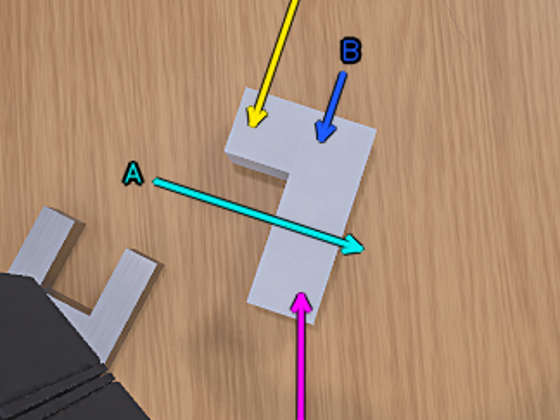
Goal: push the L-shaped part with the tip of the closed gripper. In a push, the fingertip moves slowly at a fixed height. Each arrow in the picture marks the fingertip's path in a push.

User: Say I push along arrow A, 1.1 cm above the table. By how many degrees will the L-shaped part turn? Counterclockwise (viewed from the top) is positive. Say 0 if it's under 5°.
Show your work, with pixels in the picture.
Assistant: The push goes from [156, 181] to [359, 248].
In the picture, it goes mostly right.
The center of mass is at [301, 197].
The push's line passes below the center of mass.
Pushing right, below the center of mass, turns it counterclockwise.
Answer: 50
